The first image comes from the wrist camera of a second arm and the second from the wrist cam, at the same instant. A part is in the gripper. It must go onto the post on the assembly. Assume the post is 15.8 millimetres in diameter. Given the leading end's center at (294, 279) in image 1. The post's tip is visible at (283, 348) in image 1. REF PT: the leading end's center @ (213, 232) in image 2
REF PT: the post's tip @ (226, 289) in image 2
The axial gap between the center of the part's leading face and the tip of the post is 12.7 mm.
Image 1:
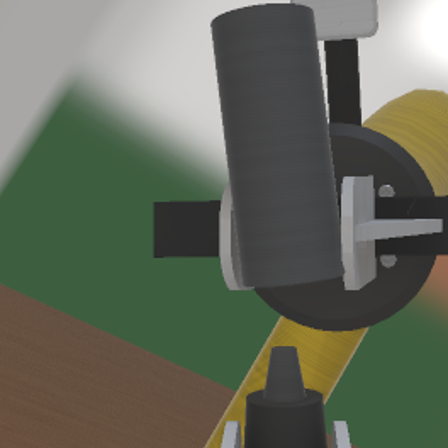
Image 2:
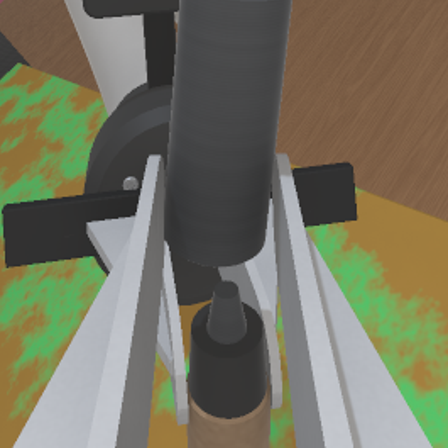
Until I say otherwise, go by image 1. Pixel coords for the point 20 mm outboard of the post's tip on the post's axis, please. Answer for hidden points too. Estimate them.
(282, 239)
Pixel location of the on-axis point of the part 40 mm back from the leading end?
(268, 66)
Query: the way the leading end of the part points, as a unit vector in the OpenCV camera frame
[0.12, 0.99, -0.04]
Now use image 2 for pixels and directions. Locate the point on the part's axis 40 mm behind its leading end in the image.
(232, 31)
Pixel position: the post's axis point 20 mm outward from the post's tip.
(225, 198)
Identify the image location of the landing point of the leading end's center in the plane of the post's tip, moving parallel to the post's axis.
(214, 288)
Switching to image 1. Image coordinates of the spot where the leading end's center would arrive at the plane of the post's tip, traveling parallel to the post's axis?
(295, 348)
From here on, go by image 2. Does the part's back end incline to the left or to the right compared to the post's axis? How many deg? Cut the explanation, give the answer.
right, 6°
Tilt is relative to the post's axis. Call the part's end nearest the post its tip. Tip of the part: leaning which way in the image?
Left
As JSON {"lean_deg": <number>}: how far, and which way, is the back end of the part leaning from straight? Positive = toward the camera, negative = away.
{"lean_deg": -2}
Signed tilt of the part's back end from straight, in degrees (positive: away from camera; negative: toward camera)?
+2°
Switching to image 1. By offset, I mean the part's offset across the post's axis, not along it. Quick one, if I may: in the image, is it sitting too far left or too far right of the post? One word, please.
right
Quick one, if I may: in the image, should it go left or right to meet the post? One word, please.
left
